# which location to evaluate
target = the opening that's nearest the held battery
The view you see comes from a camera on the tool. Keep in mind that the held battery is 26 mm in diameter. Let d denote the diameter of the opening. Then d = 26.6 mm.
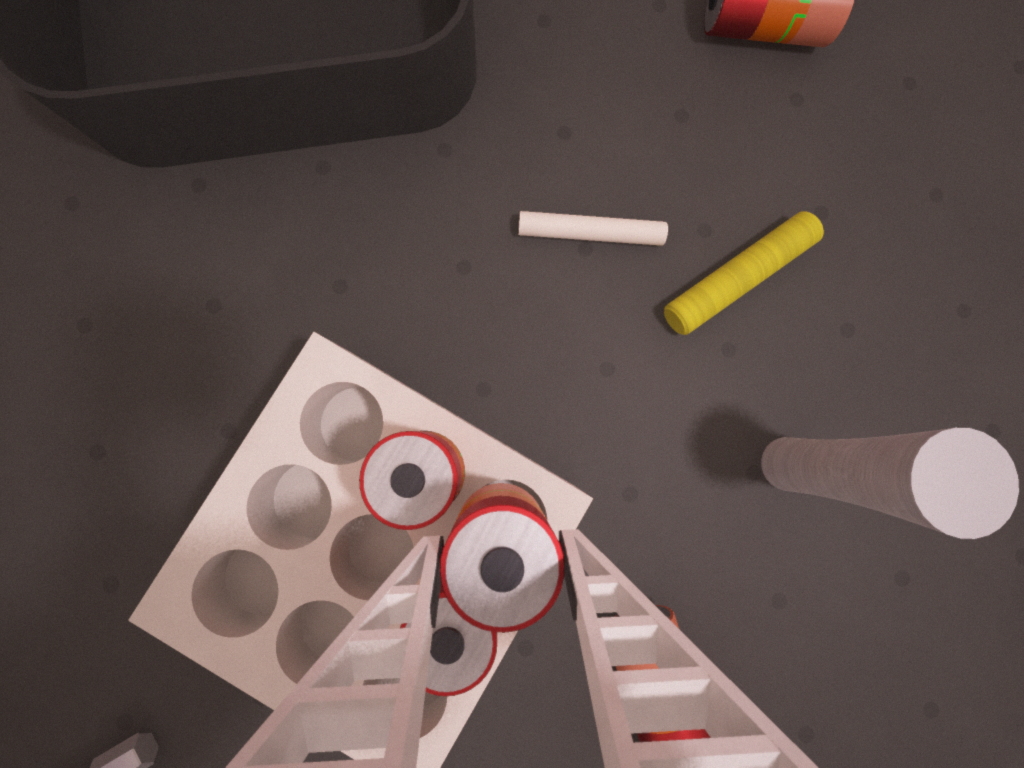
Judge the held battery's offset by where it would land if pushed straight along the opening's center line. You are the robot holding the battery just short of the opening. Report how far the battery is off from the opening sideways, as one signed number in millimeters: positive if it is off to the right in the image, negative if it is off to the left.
-1.7 mm

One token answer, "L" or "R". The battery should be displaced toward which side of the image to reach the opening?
R
